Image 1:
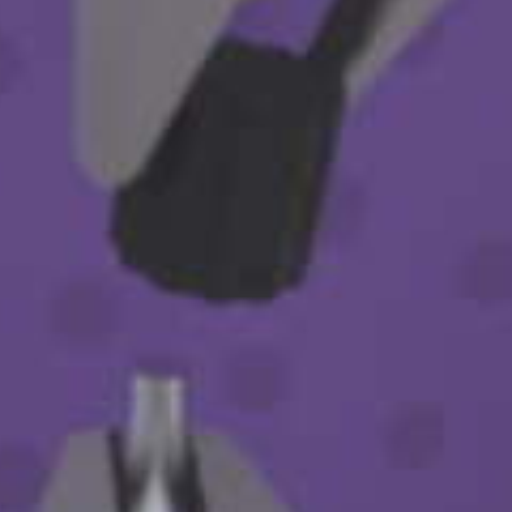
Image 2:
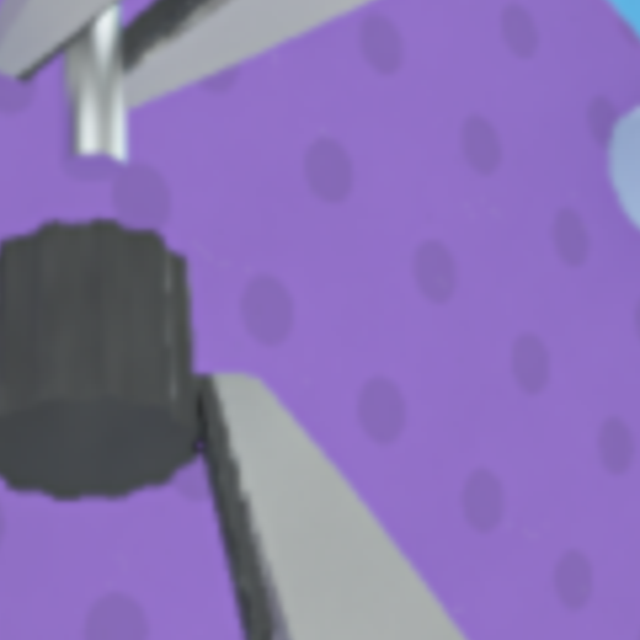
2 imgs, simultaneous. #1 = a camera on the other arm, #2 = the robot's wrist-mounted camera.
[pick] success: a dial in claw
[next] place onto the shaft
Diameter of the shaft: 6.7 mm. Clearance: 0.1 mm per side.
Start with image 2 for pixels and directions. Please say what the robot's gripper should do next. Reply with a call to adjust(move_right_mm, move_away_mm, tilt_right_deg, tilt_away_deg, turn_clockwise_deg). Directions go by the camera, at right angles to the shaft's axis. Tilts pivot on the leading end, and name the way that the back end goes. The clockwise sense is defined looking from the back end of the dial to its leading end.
adjust(1.1, 5.1, -1, 10, 0)
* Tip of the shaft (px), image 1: (160, 365)
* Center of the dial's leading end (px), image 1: (209, 248)
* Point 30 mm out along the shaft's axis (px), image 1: (172, 105)
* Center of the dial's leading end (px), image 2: (84, 279)
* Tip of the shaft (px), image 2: (93, 167)
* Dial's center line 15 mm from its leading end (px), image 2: (86, 410)
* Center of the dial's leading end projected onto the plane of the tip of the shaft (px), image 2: (83, 144)
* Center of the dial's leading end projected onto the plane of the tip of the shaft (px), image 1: (201, 379)
